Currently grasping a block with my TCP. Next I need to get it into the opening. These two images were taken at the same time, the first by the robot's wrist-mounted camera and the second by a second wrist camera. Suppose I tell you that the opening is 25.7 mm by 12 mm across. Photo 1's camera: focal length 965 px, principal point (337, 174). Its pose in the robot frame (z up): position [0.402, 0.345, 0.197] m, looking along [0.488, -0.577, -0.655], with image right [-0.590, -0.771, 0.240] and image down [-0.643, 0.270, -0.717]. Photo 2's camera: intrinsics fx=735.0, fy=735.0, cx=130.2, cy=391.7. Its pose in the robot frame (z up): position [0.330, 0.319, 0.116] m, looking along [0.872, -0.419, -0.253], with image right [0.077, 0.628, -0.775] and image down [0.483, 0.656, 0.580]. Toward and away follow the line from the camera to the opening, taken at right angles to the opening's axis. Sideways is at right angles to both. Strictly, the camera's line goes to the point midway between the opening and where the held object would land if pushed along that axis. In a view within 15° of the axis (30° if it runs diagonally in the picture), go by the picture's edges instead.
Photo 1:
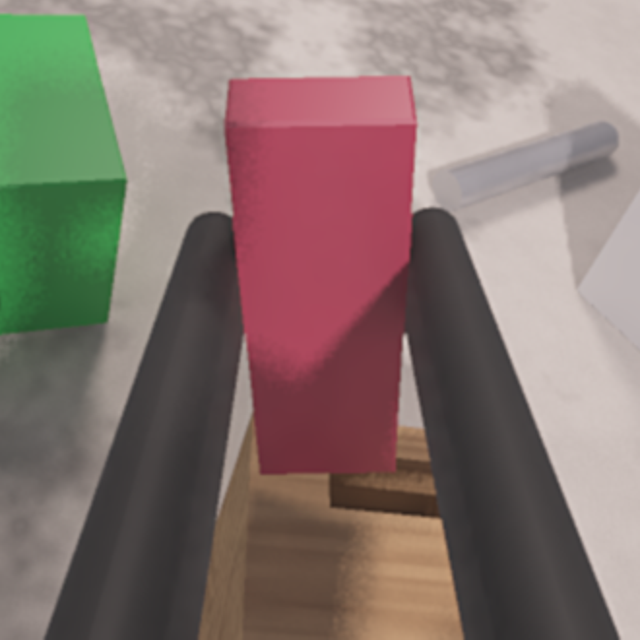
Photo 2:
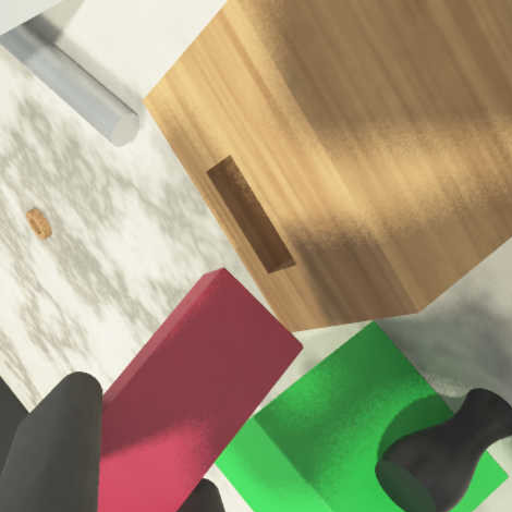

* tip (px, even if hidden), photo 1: (327, 450)
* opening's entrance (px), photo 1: (394, 485)
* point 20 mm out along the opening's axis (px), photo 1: (425, 427)
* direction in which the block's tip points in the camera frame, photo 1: [0.00, 0.75, 0.66]
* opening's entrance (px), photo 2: (250, 217)
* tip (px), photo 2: (254, 308)
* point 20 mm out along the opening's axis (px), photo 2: (177, 269)
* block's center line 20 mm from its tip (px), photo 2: (195, 382)
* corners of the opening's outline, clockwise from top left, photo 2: (205, 172), (230, 154), (297, 264), (268, 273)
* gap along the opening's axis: 11 mm
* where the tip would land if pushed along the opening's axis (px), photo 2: (291, 280)
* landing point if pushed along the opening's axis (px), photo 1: (313, 480)
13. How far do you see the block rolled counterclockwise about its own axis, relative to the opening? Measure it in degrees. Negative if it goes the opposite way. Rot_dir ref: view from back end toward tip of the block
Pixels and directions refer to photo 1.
0
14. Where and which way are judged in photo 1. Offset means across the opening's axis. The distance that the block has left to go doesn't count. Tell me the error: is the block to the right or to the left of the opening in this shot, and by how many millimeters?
To the left, 14 millimeters
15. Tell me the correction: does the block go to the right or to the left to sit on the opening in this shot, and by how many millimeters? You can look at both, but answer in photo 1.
To the right, 14 millimeters
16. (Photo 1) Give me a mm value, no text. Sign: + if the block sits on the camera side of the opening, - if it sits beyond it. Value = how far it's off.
8
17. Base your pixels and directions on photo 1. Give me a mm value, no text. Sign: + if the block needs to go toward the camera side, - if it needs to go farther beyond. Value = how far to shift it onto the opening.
-8
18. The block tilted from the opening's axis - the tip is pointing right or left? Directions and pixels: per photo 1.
right
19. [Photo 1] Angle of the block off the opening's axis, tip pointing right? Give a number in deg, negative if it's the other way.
13
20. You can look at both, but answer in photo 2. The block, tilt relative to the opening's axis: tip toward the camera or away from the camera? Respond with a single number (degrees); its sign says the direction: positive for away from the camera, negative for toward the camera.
-4
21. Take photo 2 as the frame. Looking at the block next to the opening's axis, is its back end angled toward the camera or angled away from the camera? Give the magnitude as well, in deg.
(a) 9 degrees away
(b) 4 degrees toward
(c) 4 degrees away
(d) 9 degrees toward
c
